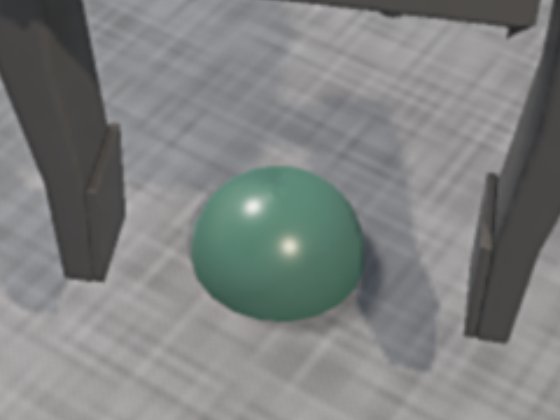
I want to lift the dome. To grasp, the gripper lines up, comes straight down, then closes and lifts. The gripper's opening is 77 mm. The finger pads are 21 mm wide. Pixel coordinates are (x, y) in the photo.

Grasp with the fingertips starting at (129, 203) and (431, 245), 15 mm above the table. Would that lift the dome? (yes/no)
no
